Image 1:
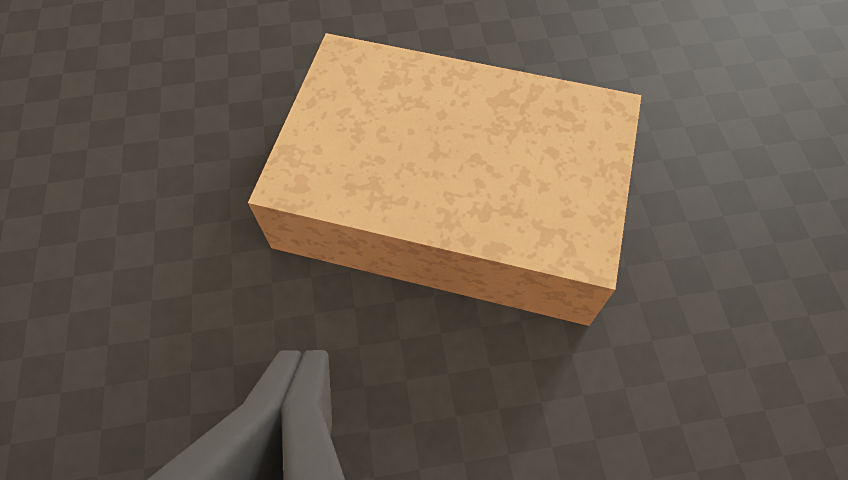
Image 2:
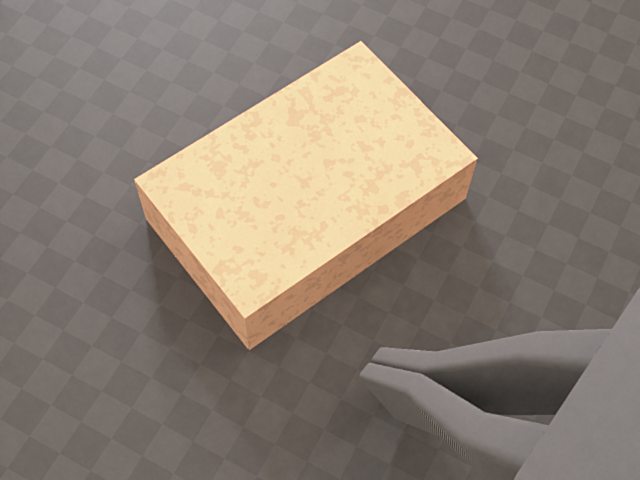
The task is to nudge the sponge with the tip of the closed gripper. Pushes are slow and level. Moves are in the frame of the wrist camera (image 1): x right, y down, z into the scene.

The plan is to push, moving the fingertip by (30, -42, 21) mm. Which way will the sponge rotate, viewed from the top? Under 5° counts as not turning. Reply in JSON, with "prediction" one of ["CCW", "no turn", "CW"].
{"prediction": "no turn"}
